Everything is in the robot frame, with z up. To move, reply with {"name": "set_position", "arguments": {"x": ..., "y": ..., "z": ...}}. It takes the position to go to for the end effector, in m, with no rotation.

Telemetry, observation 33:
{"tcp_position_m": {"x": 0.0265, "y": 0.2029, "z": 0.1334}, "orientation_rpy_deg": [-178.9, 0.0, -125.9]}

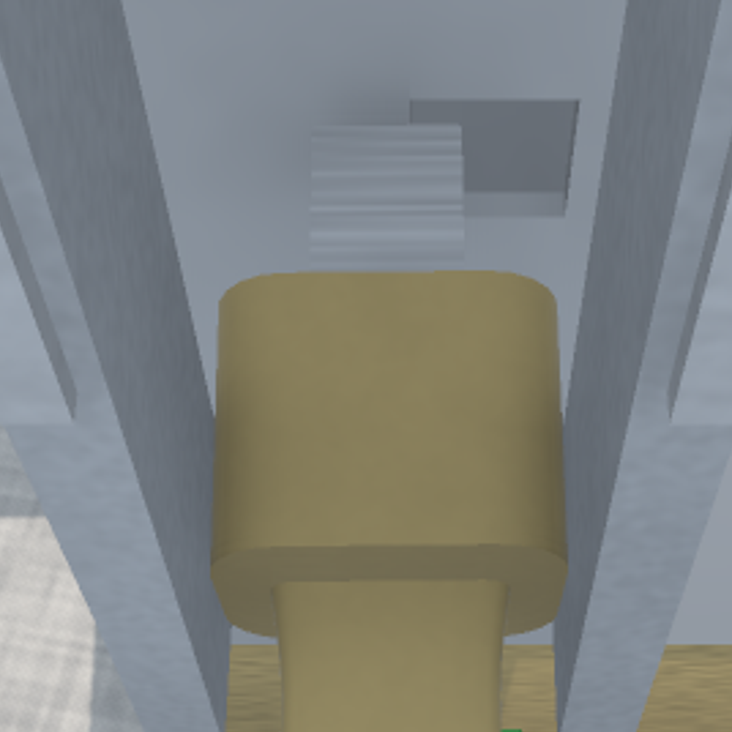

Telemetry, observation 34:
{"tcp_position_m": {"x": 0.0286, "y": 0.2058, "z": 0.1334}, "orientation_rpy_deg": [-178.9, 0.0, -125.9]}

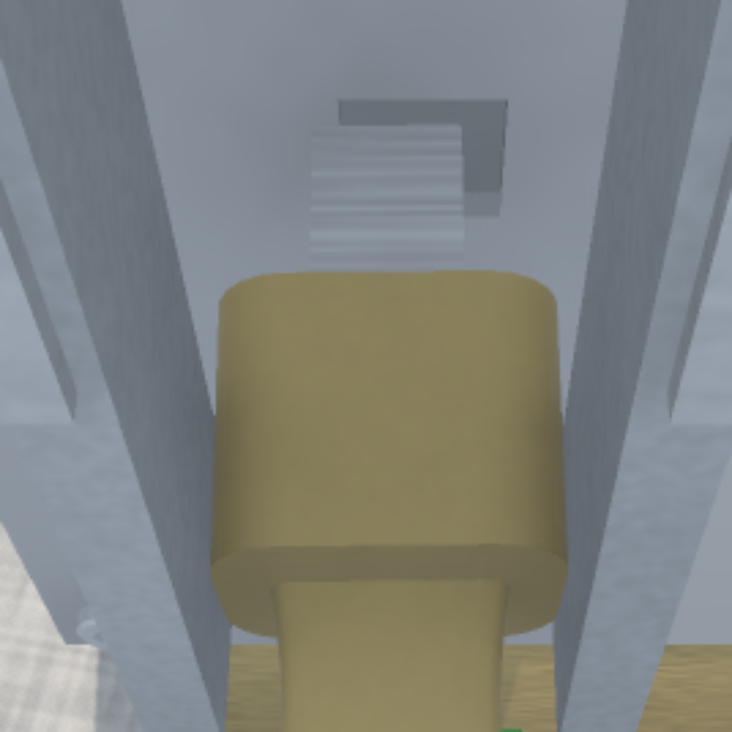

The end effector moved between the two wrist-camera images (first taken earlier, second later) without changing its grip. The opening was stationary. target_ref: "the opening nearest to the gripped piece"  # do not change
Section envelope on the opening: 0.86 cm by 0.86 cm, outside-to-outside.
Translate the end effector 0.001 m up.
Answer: {"name": "set_position", "arguments": {"x": 0.0286, "y": 0.2058, "z": 0.1344}}
